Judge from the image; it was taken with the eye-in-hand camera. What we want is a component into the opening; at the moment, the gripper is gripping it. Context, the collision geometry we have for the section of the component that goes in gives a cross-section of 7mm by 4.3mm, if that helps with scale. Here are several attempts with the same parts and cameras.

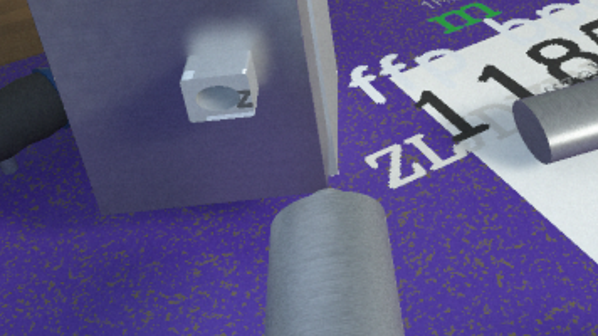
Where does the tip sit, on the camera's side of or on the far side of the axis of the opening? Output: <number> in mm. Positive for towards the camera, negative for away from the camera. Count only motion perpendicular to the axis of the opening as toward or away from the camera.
-11.1
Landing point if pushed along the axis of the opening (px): (327, 157)

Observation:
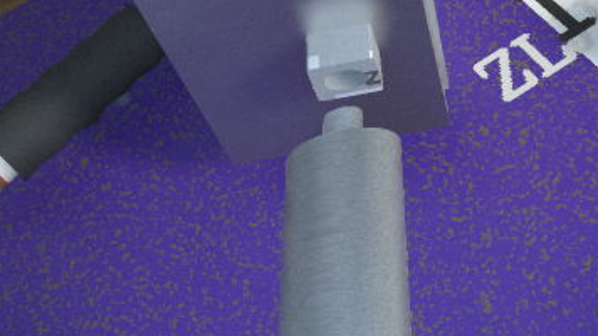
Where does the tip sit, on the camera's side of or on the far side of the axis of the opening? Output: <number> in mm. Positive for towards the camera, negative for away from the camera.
5.1
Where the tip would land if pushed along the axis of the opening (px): (339, 61)

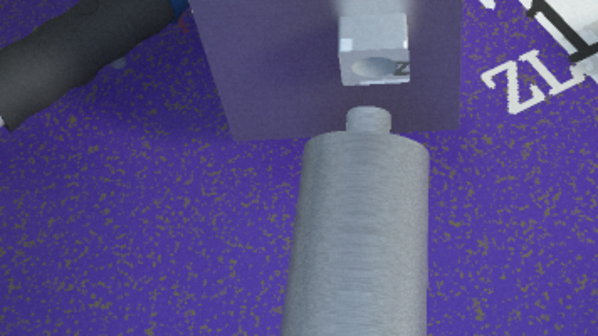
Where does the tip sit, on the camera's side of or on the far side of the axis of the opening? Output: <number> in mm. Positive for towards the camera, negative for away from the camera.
2.3
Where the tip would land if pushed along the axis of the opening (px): (368, 58)

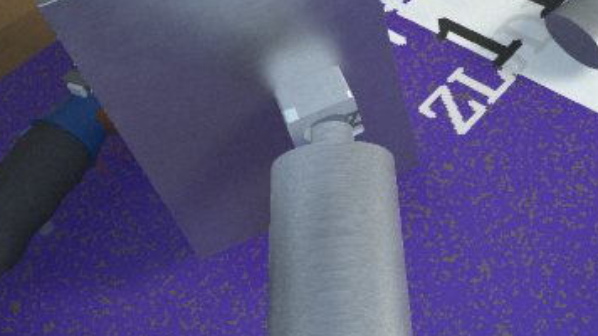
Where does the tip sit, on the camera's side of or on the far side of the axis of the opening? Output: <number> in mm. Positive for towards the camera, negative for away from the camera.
1.0
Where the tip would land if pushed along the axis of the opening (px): (328, 122)

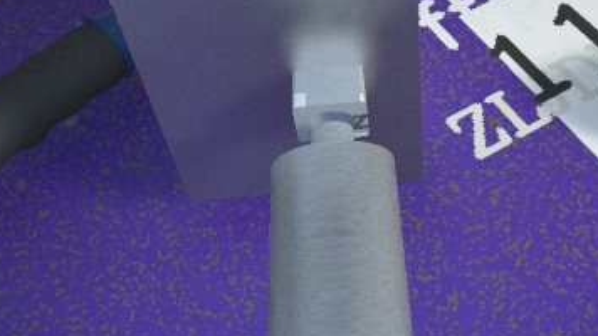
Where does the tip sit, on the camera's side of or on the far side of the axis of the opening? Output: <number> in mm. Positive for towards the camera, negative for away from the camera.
0.0
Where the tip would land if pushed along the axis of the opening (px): (331, 122)

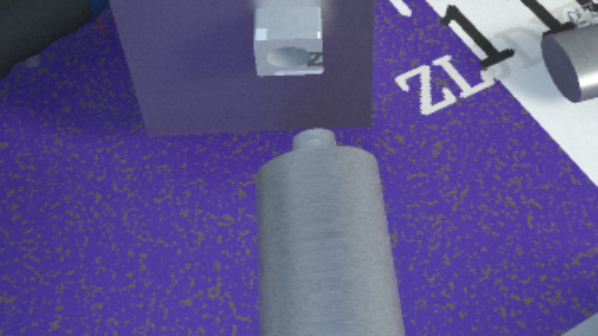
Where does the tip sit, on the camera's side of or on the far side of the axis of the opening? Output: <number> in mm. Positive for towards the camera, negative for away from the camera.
-2.0
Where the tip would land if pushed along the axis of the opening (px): (312, 64)
